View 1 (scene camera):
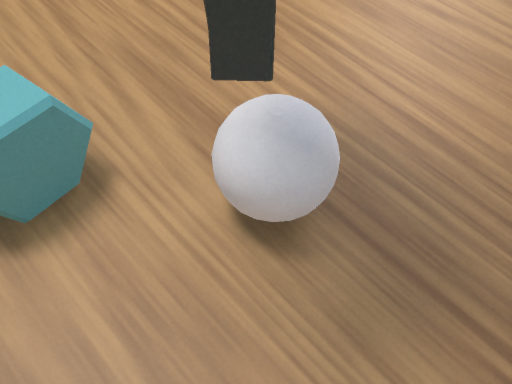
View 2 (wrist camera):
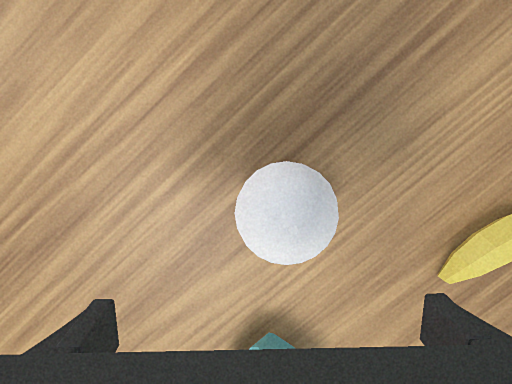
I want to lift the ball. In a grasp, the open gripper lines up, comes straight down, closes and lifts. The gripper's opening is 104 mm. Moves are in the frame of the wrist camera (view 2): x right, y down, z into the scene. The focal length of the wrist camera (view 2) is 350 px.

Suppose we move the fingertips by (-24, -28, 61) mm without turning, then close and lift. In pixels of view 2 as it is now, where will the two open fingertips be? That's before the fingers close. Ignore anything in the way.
(117, 223) and (319, 220)

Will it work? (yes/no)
no

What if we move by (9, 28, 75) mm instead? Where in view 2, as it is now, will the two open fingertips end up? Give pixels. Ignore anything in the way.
(187, 322) and (374, 319)

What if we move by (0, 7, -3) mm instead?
(114, 348) and (425, 341)

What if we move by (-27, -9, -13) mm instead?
(9, 309) and (351, 302)

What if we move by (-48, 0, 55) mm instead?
(64, 281) and (273, 277)

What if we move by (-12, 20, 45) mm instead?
(129, 329) and (350, 325)

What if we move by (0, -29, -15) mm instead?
(97, 245) and (444, 240)

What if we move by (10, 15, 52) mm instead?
(180, 312) and (391, 308)
